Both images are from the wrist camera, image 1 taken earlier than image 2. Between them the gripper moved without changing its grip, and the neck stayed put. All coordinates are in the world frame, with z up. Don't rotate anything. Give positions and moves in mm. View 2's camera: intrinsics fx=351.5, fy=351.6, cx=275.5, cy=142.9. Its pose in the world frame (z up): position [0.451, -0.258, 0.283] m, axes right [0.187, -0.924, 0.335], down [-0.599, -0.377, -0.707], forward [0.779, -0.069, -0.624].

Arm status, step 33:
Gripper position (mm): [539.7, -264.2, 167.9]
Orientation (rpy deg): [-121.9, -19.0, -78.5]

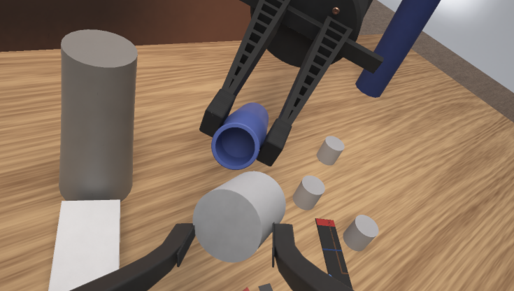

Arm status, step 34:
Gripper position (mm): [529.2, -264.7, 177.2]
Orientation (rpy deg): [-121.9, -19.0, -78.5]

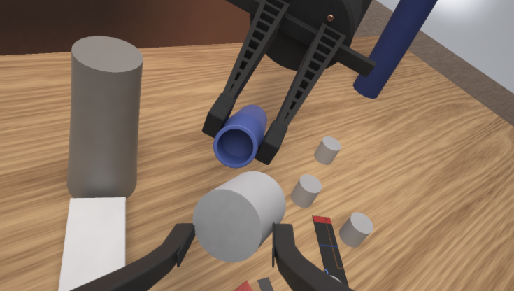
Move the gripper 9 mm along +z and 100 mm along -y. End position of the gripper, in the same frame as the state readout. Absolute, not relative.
[529.2, -364.7, 186.2]
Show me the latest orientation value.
[-121.9, -19.0, -78.5]
